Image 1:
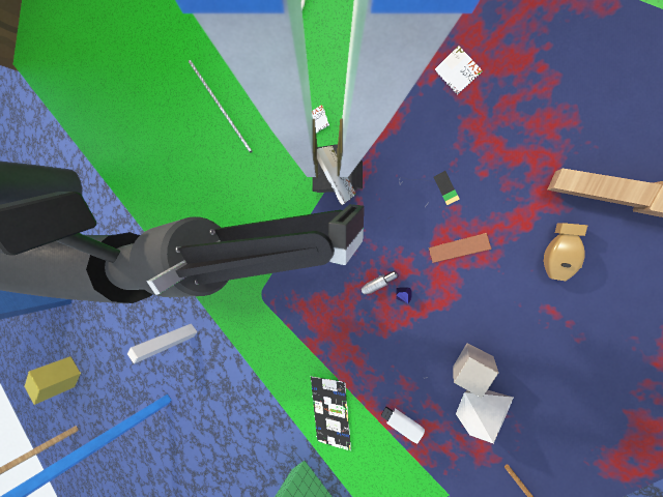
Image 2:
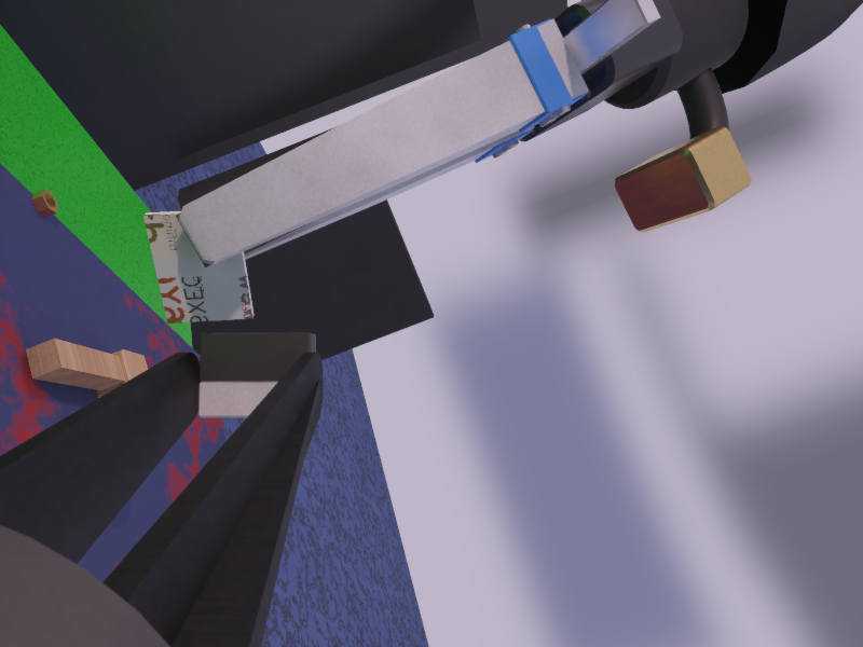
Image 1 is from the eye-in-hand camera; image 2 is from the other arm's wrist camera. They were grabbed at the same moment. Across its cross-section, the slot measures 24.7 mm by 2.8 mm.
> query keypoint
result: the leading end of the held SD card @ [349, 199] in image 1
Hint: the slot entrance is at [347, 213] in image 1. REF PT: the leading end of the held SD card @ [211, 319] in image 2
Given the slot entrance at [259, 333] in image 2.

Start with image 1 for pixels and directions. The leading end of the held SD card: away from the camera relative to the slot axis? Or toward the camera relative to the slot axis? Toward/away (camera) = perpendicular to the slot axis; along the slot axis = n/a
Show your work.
Image 1: leading end at [349, 199], slot at [347, 213]
Image 2: leading end at [211, 319], slot at [259, 333]
Let g be the gap along the axis, d the offset away from image 1's camera, and s the offset to the right in image 1
s ≈ 0.6 mm
In image 1 it looks 8.2 mm out along the axis: 0.94 g + 0.35 d = 8.2
In image 2 it looks -13.4 mm across the axis (right is positive): -1.0 d - 0.08 s = -13.4
Solving: g = 3.8 mm, d = 13.4 mm
Final answer: Away
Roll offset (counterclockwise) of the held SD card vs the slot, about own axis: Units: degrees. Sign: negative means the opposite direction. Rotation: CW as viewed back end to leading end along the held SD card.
4
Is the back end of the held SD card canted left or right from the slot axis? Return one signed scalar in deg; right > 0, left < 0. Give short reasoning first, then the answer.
Leading end at [349, 199]
30 mm back along its center line: [324, 151]
If it were straight, that would be at [350, 144]
The difference has a component of 25.8 px left
At about 1.82 px/mm, that's 25.8 / 1.82 = 14.2 mm
Its back end leans asin(14.2 / 30) = 28° that way, so its leading end points right
Final answer: -28
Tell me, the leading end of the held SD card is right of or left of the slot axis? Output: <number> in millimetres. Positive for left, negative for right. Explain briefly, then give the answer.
Leading end at [349, 199], slot at [347, 213]
Gap along the axis ≈ 3.7 mm
Pushed straight in, it lands at [349, 205]
Its miss has a component of 1.1 px right
Scale that way ≈ 1.74 px/mm
Offset = 1.1 / 1.74 = 0.6 mm
Final answer: -0.6
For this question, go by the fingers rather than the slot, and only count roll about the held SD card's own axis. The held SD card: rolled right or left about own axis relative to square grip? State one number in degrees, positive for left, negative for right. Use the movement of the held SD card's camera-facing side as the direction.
24
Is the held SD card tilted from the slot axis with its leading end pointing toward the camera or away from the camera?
Toward
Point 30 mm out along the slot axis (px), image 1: [348, 156]
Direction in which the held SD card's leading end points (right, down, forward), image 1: [0.48, 0.85, 0.23]
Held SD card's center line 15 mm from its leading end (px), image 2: [201, 271]
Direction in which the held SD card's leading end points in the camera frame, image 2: [0.03, 0.90, 0.44]
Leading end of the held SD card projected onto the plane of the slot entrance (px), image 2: [210, 332]
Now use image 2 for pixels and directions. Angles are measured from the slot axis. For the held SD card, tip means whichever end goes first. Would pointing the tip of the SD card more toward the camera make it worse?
No
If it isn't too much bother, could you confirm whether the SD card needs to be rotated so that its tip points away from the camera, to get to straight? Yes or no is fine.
No
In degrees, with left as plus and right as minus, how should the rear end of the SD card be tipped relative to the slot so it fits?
-10°
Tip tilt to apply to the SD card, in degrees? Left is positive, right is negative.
+10°
